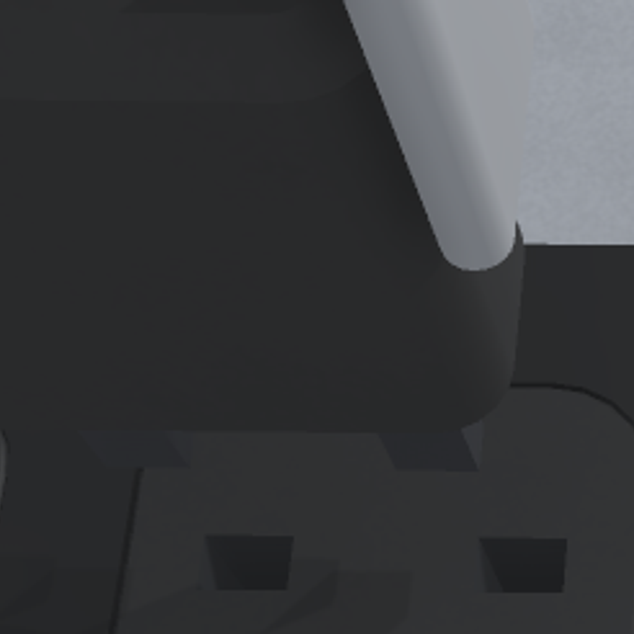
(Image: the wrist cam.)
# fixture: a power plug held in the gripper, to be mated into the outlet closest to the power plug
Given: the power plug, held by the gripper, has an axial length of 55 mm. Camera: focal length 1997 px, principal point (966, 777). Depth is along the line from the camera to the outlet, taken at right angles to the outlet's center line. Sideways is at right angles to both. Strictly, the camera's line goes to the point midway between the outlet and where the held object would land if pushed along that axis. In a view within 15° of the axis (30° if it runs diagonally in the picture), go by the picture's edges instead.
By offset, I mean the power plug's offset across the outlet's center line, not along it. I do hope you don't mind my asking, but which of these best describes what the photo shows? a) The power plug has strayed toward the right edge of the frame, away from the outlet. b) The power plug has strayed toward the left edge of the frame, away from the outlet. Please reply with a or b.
b
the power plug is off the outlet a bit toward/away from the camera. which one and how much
away, 6.9 mm
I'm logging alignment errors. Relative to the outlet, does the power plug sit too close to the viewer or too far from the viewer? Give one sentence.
It sits too far from the viewer.
